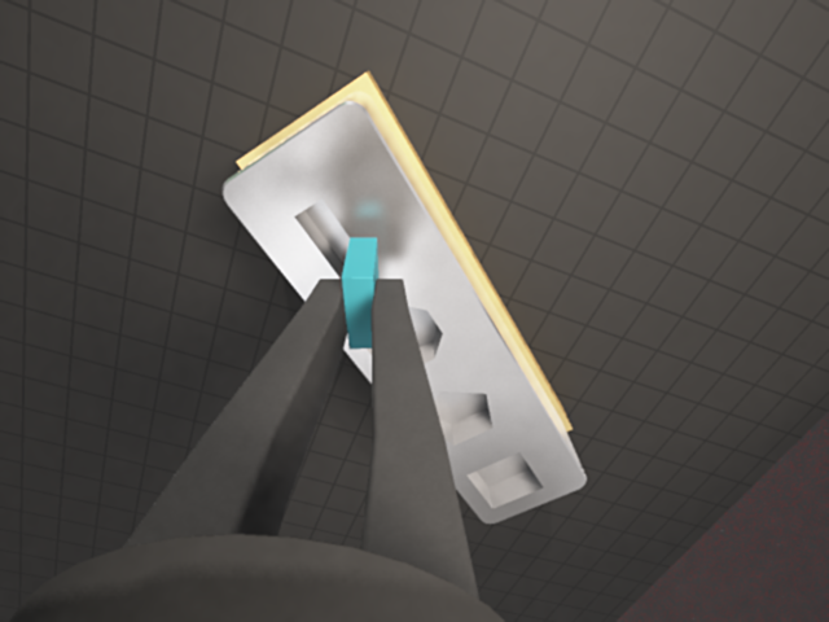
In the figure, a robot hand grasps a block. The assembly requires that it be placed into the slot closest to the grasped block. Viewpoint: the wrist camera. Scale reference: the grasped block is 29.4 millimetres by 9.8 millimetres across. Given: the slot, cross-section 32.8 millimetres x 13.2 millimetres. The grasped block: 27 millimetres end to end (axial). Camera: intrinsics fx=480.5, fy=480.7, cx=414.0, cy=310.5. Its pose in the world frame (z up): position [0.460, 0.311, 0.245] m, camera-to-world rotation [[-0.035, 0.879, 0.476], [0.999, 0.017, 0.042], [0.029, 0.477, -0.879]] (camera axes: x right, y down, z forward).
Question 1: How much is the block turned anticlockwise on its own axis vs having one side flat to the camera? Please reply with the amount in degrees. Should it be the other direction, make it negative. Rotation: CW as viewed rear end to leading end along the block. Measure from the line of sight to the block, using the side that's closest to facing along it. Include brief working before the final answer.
Across its leading end, its midline runs from [352, 272] to [378, 272]
Square to the camera, that would run from [352, 270] to [378, 274]
So it's rolled about 9° anticlockwise
Answer: 9
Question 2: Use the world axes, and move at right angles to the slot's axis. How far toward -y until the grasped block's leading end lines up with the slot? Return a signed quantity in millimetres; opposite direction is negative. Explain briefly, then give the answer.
Move to the right ≈ -14.6 mm, along [0.24, 0.97, 0.00]
Move away from the viewer ≈ -3.9 mm, along [0.97, -0.24, 0.00]
y: -14.6 × 0.97 + -3.9 × -0.24 = -13.2 mm
Answer: 13.2
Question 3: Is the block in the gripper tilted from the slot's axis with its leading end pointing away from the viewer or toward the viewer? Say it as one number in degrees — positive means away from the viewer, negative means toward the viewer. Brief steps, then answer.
If it were straight, the block would be seen about 24° from end-on
It's seen about 32° from end-on
Its rear end leans 32 - 24 = 8° away from the viewer, so its leading end points toward the viewer
Answer: -8
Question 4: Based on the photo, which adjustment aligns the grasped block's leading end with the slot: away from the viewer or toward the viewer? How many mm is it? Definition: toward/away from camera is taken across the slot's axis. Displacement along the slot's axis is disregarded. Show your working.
Leading end at [365, 272], slot at [333, 242]
Gap along the axis ≈ 11.3 mm
Pushed straight in, it lands at [367, 260]
Its miss has a component of 9.1 px away from the viewer
Scale that way ≈ 2.35 px/mm
Offset = 9.1 / 2.35 = 3.9 mm
Answer: toward, 3.9 mm
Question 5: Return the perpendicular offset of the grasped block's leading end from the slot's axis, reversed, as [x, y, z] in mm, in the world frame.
[-7.3, -13.2, 0.0]
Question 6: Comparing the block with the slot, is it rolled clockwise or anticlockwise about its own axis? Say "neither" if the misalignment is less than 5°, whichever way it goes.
clockwise
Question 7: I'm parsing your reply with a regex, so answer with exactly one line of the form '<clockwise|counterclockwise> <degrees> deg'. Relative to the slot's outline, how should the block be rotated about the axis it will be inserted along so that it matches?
counterclockwise 31 deg
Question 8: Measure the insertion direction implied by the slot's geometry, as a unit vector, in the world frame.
[0.00, 0.00, -1.00]
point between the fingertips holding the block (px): [362, 302]
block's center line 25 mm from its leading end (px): [360, 310]
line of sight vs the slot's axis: 22°
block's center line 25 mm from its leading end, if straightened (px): [361, 302]
